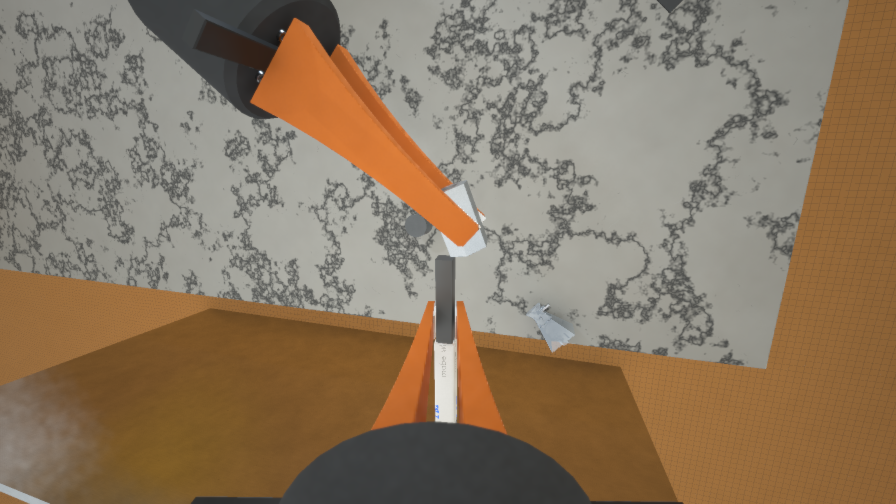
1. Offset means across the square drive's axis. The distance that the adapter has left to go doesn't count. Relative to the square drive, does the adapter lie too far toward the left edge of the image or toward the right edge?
It lies too far toward the right edge.

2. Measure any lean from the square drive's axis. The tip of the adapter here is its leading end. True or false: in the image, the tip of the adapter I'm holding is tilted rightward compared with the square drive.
True
